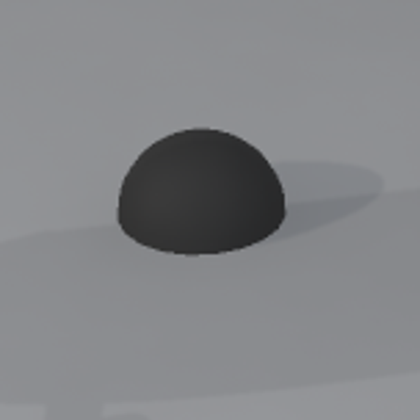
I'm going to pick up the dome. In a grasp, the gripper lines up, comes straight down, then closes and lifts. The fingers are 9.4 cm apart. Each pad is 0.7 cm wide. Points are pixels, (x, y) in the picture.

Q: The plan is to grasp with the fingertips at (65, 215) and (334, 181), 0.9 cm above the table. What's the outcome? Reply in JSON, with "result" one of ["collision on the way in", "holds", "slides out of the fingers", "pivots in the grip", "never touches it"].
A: {"result": "holds"}
